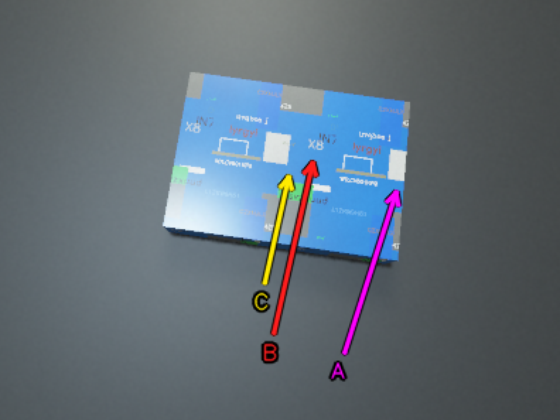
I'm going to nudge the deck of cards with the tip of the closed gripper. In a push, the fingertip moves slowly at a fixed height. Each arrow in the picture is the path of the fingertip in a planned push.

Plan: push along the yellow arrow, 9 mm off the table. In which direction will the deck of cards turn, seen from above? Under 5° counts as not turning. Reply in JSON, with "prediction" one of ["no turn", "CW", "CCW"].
{"prediction": "no turn"}
